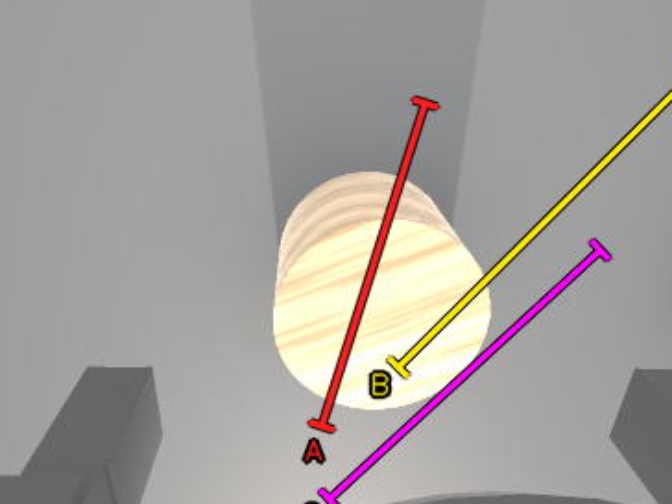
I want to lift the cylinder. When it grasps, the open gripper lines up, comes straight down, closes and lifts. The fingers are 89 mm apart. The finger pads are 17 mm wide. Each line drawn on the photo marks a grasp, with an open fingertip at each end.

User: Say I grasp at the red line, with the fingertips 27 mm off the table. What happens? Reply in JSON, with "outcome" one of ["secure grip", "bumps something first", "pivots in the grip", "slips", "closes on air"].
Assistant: {"outcome": "secure grip"}
